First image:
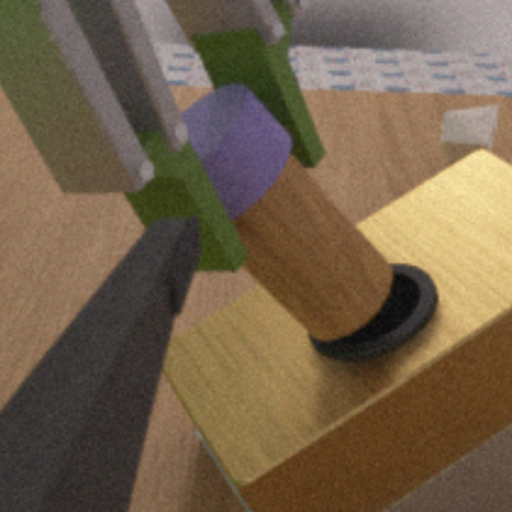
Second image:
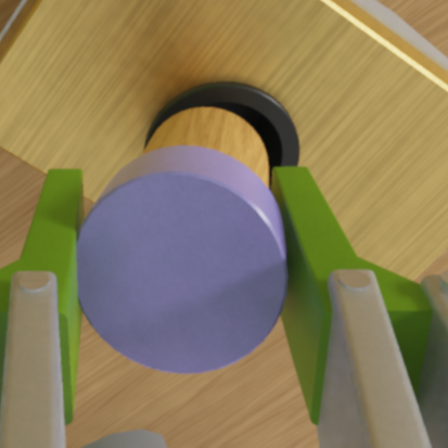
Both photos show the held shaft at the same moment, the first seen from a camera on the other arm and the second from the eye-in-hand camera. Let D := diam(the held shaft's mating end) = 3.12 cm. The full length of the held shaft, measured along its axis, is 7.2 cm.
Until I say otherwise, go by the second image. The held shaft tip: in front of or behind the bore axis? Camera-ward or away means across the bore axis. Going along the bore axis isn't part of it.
in front
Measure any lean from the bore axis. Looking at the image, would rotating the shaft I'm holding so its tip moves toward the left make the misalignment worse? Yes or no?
No
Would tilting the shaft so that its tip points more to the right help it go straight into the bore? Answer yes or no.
no
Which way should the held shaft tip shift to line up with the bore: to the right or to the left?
right
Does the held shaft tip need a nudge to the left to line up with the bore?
no
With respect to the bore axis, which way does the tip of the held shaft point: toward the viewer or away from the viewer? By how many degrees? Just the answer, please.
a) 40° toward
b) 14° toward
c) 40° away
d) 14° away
d
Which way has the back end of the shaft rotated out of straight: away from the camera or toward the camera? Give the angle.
Toward the camera, 14°
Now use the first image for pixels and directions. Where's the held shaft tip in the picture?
[352, 301]
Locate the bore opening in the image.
[370, 306]
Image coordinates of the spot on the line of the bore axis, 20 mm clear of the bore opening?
[346, 255]
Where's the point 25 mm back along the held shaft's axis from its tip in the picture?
[300, 246]
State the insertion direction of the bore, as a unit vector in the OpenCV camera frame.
[0.32, 0.78, 0.54]
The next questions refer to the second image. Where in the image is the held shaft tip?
[206, 165]
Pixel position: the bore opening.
[221, 157]
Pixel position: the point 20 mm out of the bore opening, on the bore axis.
[230, 195]
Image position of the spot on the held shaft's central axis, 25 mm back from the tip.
[198, 194]
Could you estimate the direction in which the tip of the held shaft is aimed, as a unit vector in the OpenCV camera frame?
[0.19, -0.23, 0.96]
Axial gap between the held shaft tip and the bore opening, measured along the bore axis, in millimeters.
6.4 mm
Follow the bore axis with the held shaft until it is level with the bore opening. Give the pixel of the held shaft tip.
[204, 153]
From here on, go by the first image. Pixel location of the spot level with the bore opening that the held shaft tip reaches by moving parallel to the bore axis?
[360, 317]
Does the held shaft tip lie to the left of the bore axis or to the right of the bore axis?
left
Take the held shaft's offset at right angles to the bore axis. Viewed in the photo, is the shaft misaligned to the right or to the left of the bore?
Left
